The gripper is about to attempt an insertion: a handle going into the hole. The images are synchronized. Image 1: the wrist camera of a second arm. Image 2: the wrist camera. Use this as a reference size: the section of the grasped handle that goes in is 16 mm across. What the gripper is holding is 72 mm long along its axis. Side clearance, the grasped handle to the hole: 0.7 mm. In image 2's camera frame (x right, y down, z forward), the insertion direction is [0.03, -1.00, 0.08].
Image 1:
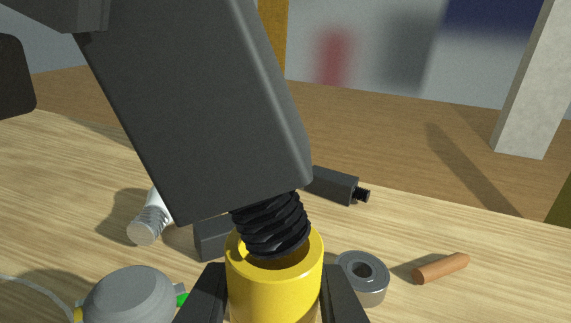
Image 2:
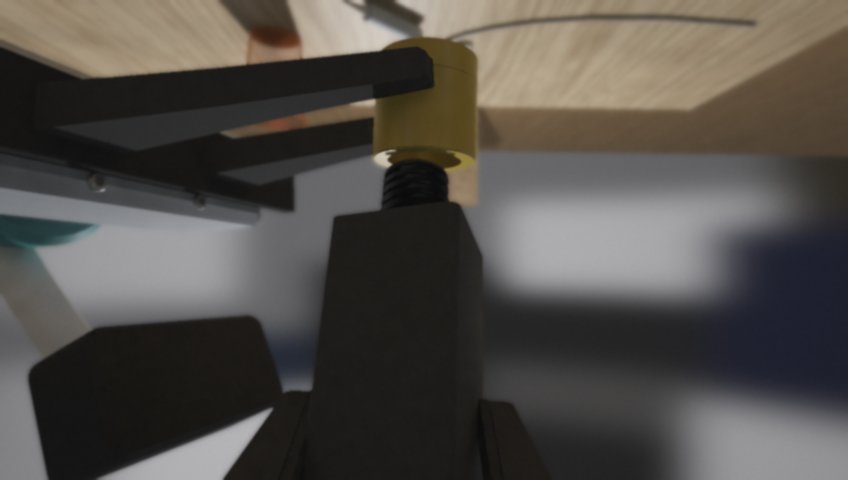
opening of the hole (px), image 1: (274, 242)
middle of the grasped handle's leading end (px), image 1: (280, 238)
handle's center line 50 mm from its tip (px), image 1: (178, 18)
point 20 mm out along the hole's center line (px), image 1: (274, 170)
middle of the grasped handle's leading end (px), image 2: (416, 177)
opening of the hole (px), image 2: (424, 161)
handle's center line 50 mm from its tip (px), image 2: (403, 397)
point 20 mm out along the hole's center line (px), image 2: (421, 247)
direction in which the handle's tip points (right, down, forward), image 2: [0.05, -0.88, 0.47]
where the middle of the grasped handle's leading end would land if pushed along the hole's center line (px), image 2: (416, 163)
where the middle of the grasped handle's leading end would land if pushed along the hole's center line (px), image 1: (280, 249)
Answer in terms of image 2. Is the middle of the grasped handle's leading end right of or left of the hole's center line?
left
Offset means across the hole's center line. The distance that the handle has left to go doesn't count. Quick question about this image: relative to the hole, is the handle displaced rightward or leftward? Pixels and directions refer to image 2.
It's displaced leftward.
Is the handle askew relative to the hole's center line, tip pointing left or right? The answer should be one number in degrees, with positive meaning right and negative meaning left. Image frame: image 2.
1
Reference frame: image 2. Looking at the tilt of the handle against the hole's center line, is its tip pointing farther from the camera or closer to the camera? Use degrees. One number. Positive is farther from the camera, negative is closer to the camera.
24
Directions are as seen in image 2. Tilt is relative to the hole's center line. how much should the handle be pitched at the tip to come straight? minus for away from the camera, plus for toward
+24°
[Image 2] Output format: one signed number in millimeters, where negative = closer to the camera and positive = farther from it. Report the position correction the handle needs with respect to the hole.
-2.2
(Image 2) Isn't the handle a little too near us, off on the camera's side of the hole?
No
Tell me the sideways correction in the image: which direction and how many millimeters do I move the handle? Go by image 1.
Left, 1.4 mm
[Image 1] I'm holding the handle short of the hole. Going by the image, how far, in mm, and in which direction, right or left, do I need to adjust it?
1.4 mm, left
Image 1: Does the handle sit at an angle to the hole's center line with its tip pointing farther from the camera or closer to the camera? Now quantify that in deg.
closer, 8°
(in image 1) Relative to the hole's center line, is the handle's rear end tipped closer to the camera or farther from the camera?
farther
